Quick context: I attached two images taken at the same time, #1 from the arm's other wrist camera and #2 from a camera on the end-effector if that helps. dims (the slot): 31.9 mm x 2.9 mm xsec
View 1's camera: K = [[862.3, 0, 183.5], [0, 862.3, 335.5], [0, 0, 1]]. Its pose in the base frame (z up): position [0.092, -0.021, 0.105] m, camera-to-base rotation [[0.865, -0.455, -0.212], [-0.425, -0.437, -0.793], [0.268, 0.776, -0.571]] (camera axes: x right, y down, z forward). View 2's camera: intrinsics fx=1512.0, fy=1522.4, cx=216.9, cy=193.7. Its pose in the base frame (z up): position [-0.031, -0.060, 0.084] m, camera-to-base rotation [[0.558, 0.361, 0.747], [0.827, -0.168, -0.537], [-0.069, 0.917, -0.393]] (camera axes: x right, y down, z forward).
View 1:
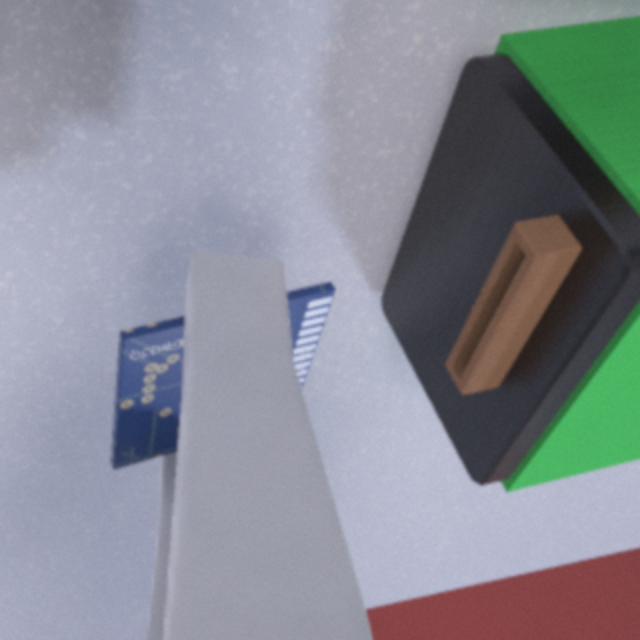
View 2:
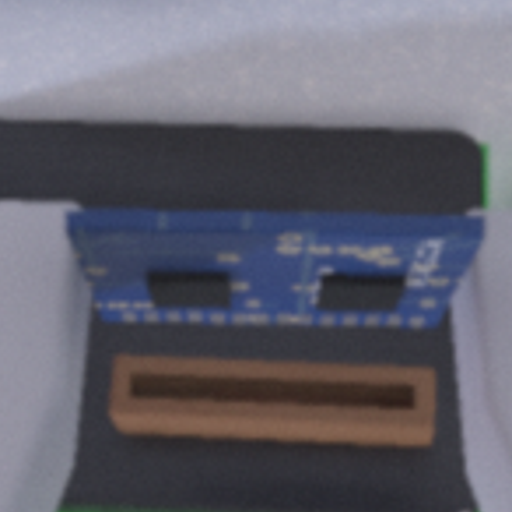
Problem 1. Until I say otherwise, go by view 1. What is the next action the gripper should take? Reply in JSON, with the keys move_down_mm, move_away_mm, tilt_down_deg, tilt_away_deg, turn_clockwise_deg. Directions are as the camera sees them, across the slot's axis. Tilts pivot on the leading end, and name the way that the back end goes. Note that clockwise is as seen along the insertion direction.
{"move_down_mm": -0.5, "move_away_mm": 2.3, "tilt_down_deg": -3, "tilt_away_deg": 7, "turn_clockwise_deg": 2}
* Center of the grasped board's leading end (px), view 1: (310, 355)
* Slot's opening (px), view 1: (485, 316)
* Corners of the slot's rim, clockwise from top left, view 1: (516, 241), (526, 255), (459, 380), (452, 366)
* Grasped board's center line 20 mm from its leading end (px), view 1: (188, 388)
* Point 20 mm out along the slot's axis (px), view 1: (370, 340)
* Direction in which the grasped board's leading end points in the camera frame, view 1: [0.92, -0.22, 0.32]
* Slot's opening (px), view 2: (270, 391)
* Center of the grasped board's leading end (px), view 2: (269, 315)
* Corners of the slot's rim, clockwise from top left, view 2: (130, 372), (415, 384), (415, 410), (128, 397)
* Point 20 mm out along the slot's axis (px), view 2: (259, 334)
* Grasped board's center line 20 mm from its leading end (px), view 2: (272, 260)
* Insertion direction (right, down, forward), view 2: [0.09, 0.40, 0.91]
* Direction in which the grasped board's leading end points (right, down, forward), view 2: [0.02, 0.29, 0.96]
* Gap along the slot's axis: 31 mm
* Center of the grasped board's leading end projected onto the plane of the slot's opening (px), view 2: (285, 406)
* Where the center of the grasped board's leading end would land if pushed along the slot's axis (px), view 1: (493, 317)

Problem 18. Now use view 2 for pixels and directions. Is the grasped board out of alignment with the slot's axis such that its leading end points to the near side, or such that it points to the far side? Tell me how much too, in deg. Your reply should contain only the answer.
Far side, 7 degrees

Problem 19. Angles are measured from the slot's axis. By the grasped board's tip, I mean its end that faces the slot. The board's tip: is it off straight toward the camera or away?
Away, by 7°.

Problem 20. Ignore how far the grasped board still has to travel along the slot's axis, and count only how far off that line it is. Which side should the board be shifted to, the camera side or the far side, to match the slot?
The far side, 2 mm.
